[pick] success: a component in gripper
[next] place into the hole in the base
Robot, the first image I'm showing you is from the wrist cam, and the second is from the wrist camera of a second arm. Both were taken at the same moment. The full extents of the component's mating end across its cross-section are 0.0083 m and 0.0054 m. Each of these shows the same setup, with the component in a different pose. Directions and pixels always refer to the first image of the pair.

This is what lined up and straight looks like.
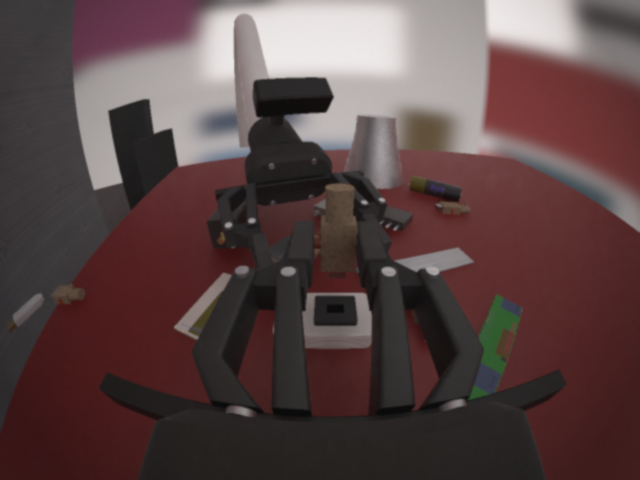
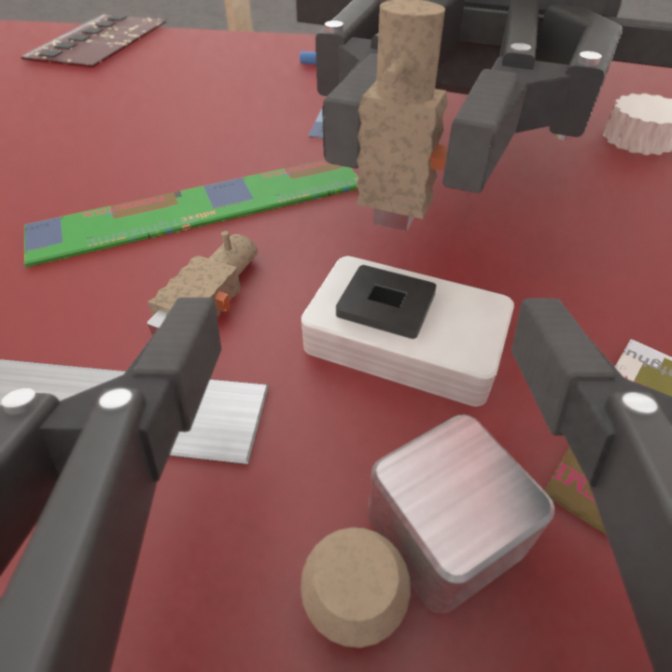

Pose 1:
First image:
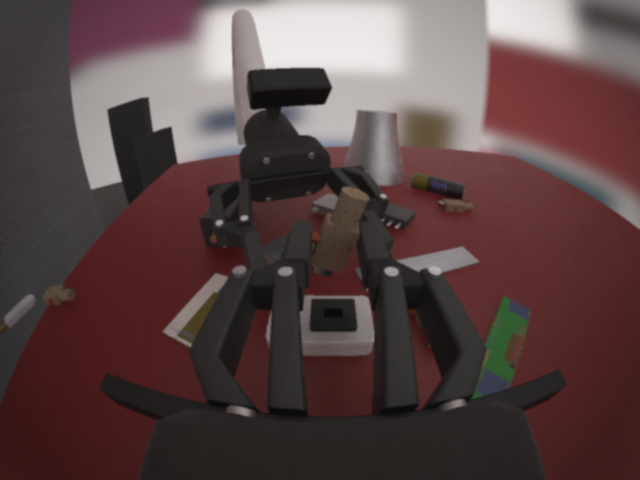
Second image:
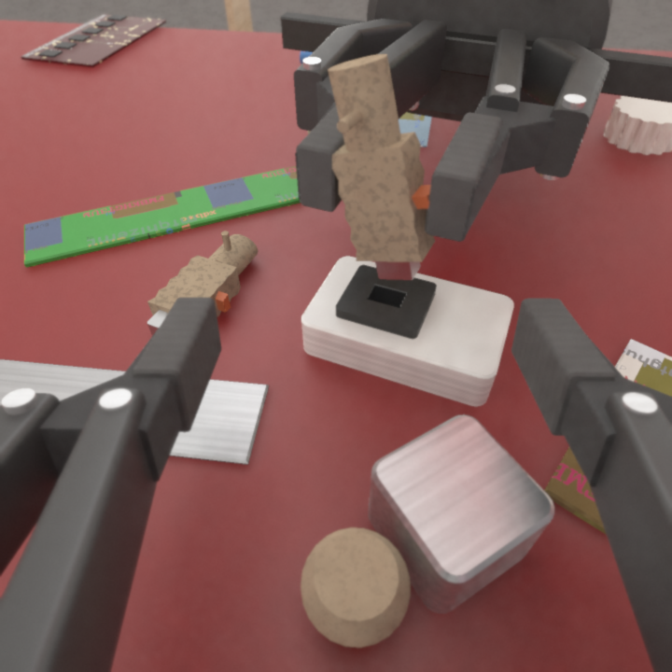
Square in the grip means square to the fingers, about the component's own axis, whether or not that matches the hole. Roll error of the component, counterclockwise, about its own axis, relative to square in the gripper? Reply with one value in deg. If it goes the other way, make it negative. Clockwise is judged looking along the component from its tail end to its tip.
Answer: -3
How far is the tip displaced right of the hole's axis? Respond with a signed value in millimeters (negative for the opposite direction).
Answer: -6
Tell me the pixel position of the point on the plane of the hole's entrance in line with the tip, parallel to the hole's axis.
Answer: (322, 297)

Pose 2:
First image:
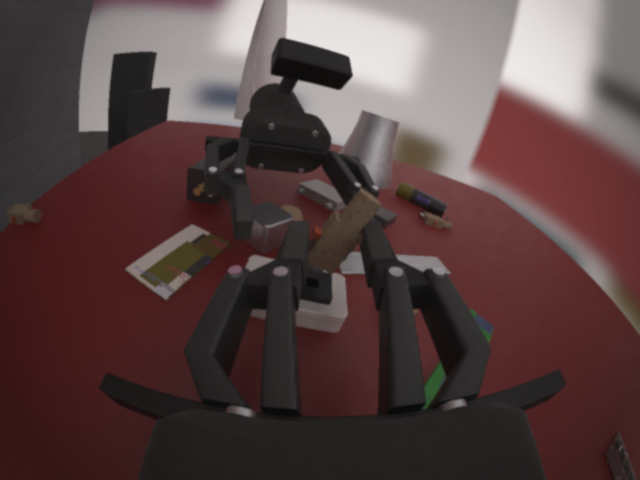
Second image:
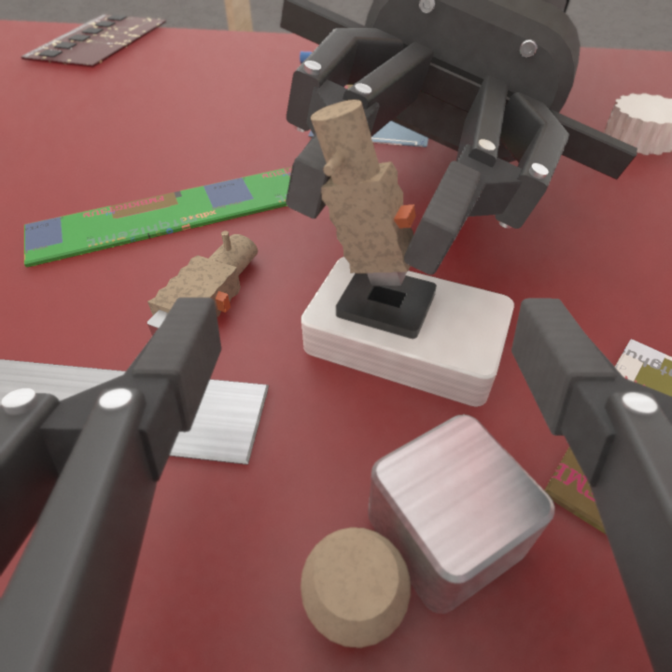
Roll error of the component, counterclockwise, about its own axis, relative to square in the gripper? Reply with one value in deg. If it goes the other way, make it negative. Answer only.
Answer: 0
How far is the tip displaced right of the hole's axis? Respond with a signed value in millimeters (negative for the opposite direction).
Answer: -1
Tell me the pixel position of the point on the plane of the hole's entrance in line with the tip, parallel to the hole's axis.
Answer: (308, 280)

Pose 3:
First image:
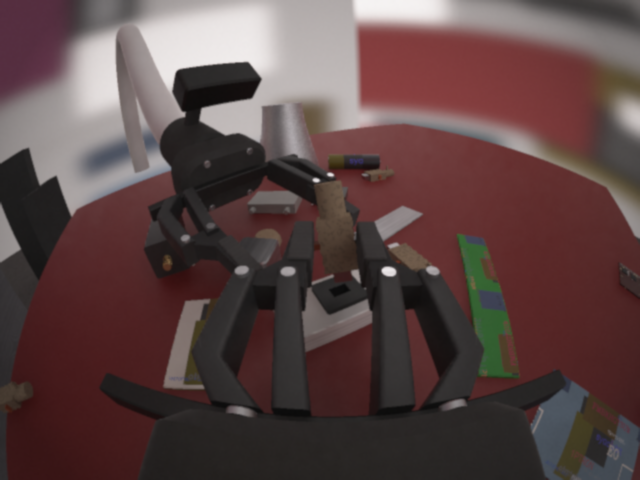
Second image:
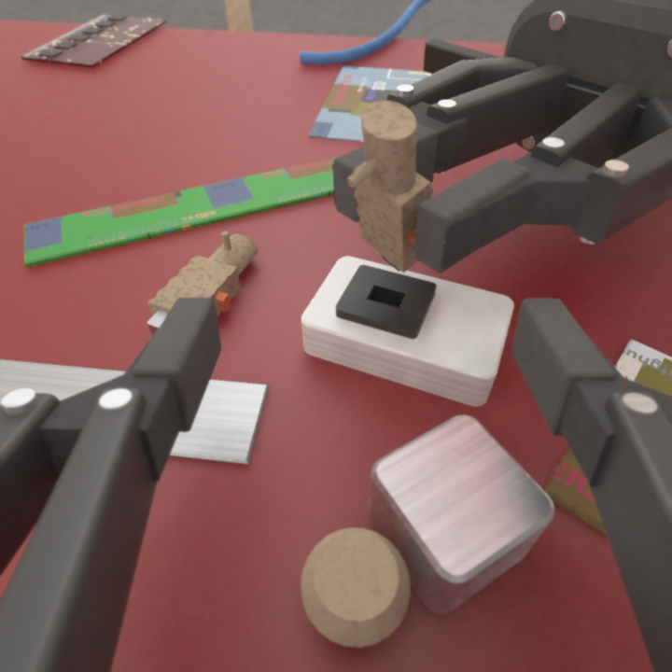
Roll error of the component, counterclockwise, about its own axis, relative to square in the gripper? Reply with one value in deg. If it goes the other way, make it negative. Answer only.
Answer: -2
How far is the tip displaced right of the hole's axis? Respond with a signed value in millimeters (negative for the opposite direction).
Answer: 2
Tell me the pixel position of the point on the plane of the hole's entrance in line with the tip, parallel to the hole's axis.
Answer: (343, 295)
